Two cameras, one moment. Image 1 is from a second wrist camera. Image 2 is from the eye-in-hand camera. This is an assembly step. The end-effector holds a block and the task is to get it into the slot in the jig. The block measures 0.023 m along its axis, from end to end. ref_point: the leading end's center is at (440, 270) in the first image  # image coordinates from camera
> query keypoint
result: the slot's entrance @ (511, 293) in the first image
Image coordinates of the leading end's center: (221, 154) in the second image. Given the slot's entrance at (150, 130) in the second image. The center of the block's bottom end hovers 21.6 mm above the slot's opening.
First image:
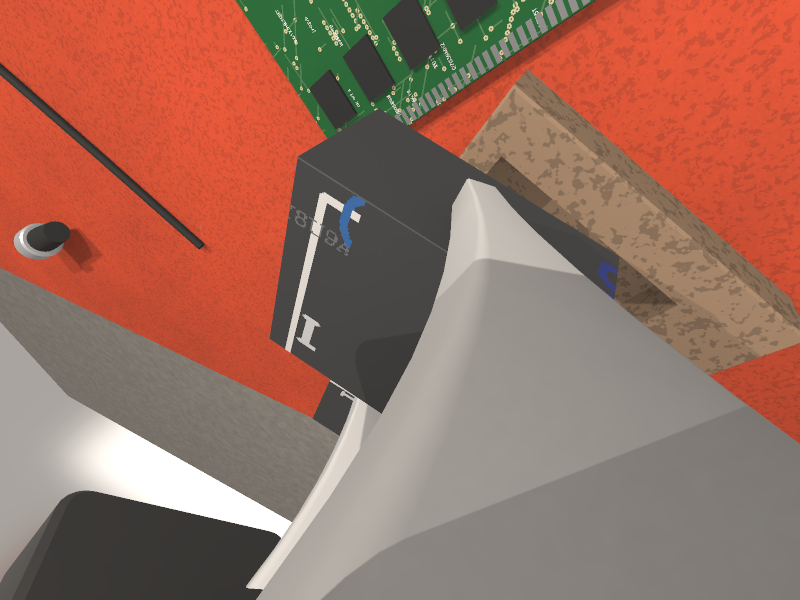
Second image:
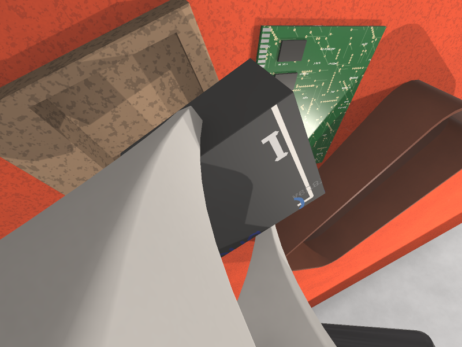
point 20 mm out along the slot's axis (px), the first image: (493, 344)
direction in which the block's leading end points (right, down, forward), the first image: [0.44, -0.61, 0.67]
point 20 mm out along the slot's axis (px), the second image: (155, 163)
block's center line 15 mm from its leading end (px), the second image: (235, 182)
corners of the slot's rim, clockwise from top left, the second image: (28, 107), (176, 32), (228, 145), (133, 193)
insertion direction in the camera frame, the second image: [-0.33, -0.68, 0.66]
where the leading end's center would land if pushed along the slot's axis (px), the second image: (206, 122)
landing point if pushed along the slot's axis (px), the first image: (469, 222)
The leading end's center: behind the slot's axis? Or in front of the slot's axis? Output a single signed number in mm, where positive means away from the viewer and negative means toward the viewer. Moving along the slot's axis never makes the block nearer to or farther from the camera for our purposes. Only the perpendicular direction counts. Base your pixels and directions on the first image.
-15.3
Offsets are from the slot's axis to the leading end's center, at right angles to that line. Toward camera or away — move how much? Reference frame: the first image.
15.3 mm away from the camera.
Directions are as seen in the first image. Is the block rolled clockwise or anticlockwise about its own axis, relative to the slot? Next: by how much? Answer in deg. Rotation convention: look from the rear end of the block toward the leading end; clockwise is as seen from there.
9 degrees anticlockwise
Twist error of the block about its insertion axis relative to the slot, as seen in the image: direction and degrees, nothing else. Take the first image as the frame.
counterclockwise 9°
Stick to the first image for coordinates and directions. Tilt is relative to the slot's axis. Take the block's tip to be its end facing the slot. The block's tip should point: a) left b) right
a
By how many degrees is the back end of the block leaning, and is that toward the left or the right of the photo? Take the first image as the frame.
2°, toward the left.
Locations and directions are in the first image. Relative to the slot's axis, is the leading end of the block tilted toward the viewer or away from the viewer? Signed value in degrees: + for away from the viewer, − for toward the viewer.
-1
